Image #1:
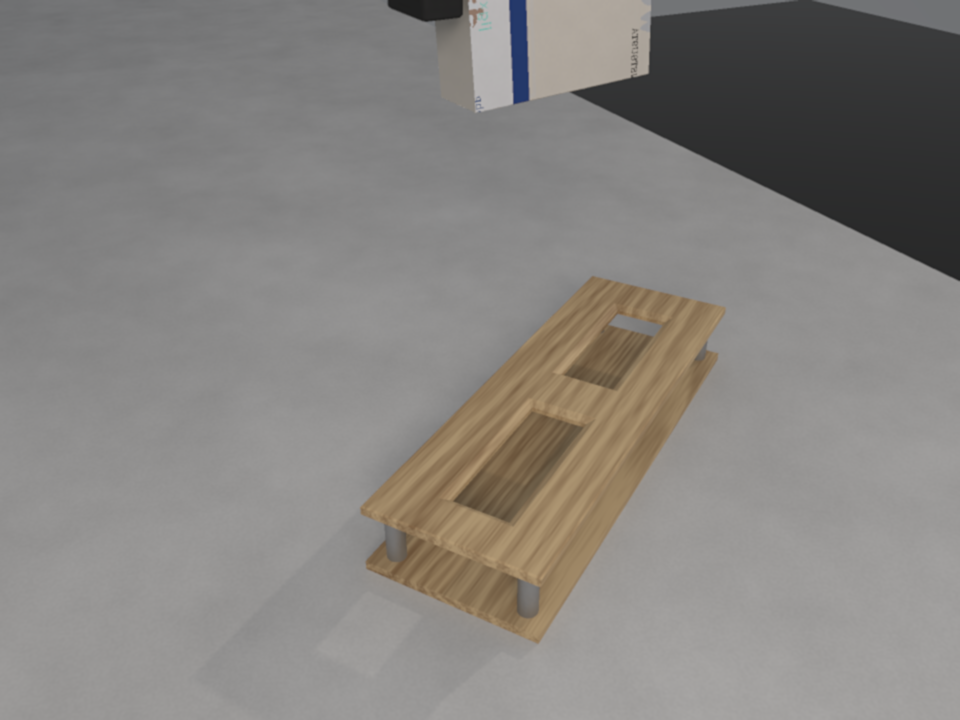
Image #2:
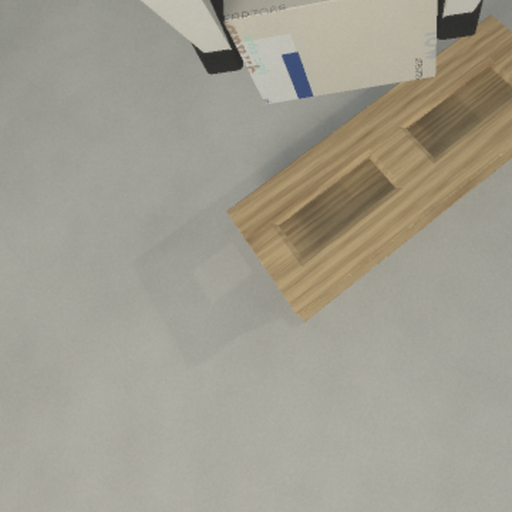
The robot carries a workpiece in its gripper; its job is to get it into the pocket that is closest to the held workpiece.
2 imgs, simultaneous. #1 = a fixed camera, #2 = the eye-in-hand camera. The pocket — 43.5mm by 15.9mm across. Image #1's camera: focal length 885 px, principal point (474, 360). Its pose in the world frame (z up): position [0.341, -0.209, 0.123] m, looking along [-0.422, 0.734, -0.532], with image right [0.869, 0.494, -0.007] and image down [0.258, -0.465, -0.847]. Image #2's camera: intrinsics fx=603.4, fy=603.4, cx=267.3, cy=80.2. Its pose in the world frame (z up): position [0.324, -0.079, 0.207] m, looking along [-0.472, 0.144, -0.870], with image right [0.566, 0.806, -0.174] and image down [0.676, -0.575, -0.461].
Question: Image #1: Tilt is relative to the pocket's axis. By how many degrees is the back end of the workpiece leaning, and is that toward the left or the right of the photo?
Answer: 3°, toward the left.
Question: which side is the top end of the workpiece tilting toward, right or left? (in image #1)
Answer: left
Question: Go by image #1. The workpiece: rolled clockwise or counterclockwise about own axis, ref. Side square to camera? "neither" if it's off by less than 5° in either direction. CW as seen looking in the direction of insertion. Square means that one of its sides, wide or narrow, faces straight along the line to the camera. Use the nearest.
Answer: Counterclockwise
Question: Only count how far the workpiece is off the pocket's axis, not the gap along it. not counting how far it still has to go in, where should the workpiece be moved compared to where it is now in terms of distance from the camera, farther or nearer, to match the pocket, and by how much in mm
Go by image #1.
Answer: nearer, 13 mm
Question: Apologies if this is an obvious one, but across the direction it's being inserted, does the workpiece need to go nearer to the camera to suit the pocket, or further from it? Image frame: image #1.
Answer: nearer
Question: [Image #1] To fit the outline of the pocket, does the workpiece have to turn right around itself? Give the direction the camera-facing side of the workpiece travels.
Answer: Yes
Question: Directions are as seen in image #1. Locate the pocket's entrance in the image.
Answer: (522, 455)
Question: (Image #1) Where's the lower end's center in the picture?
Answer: (546, 85)
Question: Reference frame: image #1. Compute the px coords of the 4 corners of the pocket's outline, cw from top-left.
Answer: (532, 403), (586, 420), (509, 518), (449, 496)
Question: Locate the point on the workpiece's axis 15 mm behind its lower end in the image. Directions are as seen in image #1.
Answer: (544, 10)
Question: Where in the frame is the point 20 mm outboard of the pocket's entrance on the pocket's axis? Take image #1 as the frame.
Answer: (523, 389)
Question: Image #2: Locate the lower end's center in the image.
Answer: (344, 66)
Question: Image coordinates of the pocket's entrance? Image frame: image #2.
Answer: (336, 205)
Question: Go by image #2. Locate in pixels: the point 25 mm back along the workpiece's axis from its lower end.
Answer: (331, 8)
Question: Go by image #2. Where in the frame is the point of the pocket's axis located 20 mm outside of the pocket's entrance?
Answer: (332, 189)
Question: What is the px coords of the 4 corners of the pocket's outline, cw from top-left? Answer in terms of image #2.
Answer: (277, 224), (368, 155), (396, 186), (303, 258)
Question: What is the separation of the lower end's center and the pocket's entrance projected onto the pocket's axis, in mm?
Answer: 88 mm
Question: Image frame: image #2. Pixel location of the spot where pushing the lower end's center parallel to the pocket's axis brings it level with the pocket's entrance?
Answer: (359, 177)
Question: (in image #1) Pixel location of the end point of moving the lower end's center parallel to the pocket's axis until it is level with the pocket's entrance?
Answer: (534, 424)
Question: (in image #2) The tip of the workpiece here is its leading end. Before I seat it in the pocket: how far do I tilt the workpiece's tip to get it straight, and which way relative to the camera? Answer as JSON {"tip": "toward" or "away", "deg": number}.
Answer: {"tip": "away", "deg": 2}
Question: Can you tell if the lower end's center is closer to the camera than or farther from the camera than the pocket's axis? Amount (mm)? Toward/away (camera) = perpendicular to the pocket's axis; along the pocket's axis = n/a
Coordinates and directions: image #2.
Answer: Farther, 9 mm
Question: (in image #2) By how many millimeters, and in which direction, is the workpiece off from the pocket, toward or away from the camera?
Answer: 9 mm away from the camera
